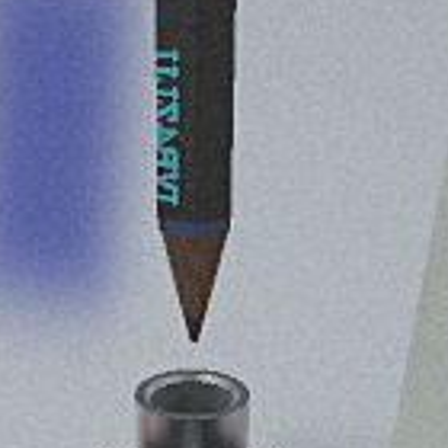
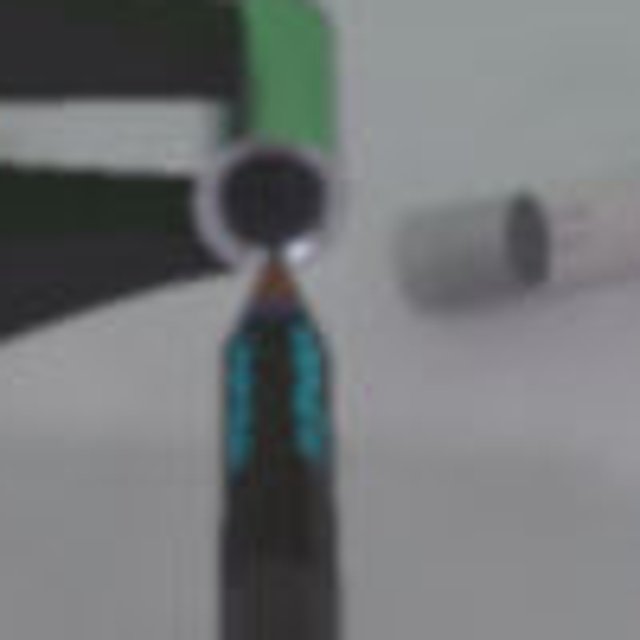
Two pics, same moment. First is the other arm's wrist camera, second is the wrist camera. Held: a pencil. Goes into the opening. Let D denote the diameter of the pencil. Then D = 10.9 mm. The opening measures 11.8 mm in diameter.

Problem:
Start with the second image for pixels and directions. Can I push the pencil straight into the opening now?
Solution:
Yes. It's lined up and straight, so guide it straight in.
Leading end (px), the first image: (194, 341)
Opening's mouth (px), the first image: (192, 393)
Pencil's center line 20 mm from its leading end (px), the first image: (194, 199)
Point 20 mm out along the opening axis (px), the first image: (192, 258)
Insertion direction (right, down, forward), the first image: [0.00, 0.89, 0.46]
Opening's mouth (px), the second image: (272, 206)
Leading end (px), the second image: (274, 250)
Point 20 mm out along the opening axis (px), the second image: (273, 316)
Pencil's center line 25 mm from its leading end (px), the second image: (277, 397)
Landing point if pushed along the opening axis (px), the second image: (274, 208)
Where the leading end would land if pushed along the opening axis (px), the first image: (193, 392)
